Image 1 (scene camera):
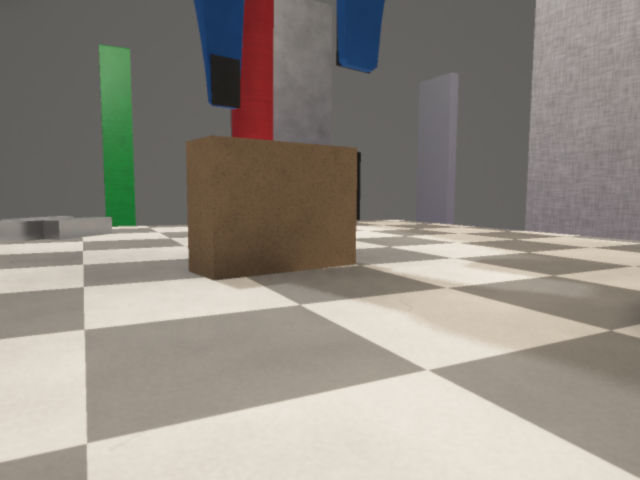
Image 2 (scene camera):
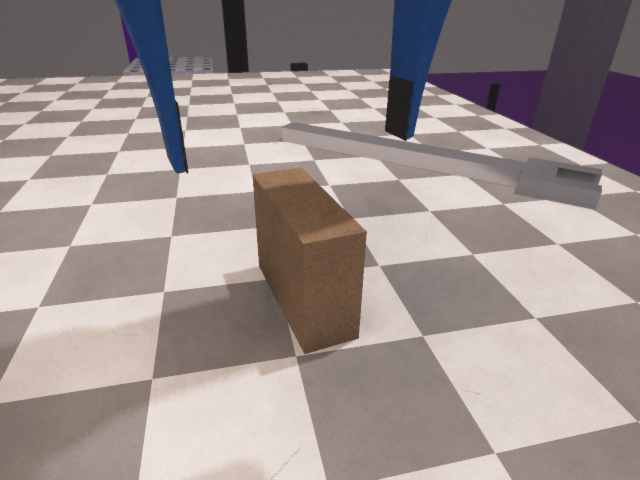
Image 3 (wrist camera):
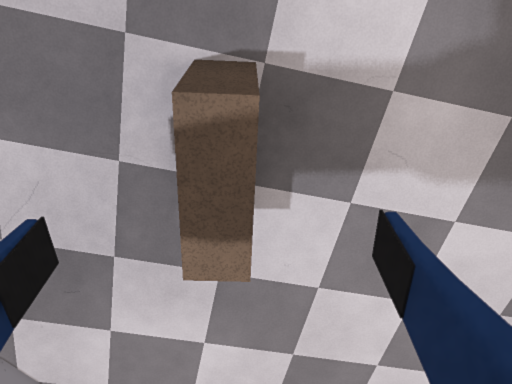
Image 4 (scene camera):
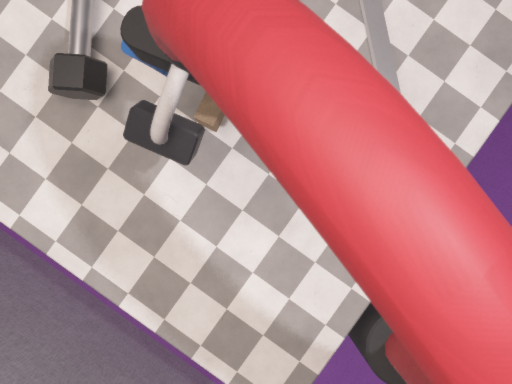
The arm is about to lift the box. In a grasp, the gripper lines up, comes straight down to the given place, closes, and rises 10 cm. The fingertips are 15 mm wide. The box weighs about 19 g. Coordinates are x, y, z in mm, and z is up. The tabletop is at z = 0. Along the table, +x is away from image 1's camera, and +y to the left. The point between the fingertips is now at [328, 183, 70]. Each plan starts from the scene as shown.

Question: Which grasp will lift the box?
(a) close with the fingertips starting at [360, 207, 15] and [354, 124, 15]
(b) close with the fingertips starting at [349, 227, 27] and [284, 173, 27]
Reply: (b)
